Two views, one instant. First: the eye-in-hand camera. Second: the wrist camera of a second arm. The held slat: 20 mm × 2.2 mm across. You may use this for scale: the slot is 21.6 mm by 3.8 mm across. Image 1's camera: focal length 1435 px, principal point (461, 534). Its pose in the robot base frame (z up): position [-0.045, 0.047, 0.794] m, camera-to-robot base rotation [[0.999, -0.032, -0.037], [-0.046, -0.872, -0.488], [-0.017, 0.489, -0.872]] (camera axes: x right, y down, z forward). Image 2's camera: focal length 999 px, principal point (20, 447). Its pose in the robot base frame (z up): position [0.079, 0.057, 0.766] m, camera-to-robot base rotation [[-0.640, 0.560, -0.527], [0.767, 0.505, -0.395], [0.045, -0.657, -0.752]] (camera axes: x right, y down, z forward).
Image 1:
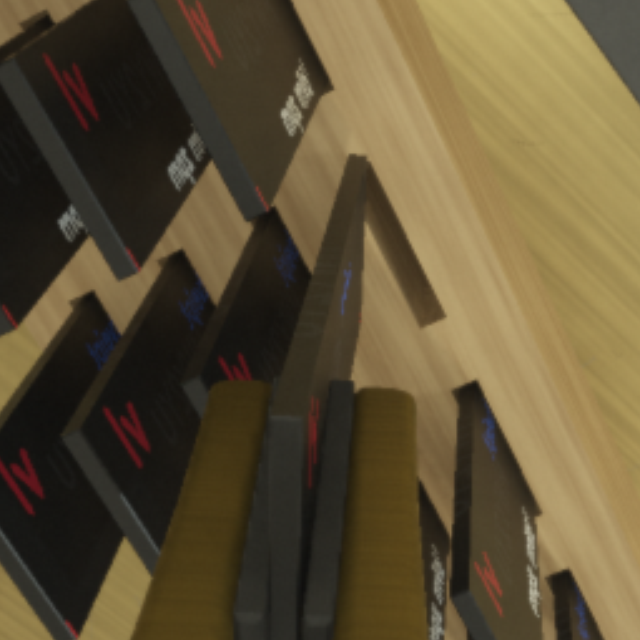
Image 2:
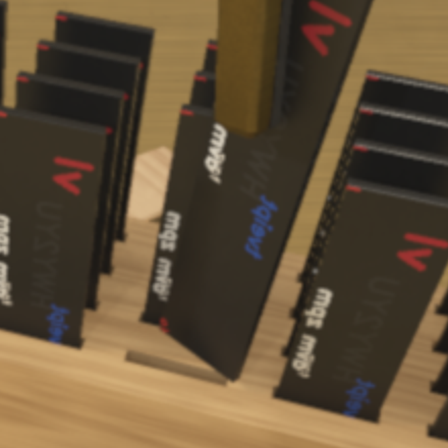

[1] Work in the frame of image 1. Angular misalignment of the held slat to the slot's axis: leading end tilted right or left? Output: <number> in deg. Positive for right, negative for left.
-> -1
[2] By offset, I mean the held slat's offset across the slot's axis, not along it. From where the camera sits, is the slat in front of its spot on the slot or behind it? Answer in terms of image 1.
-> in front
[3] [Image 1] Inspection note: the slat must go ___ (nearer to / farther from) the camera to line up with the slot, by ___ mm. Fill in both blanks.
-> Farther from, 0.6 mm
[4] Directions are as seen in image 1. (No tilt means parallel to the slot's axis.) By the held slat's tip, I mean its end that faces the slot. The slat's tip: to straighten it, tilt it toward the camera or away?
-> Toward, by 3°.
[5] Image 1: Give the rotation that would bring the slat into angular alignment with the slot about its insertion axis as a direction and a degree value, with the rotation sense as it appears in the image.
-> anticlockwise 29 deg
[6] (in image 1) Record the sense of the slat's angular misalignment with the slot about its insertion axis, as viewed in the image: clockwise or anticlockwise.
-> clockwise
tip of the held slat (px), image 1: (355, 238)
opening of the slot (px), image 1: (395, 247)
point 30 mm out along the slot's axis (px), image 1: (379, 338)
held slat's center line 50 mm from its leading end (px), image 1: (322, 383)
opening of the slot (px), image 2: (176, 367)
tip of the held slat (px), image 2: (198, 353)
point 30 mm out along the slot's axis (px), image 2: (202, 250)
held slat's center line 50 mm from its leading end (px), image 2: (260, 146)
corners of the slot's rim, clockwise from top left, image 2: (127, 349), (229, 374), (226, 386), (123, 361)
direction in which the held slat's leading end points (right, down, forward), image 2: [-0.07, 0.62, 0.78]
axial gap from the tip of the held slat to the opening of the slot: 2.0 mm
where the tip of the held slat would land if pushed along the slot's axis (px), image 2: (196, 360)
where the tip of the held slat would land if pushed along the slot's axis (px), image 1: (356, 233)
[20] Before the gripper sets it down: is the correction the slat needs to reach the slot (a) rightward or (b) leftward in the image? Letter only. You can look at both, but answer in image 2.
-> b
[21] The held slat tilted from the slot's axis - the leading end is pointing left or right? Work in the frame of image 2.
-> left
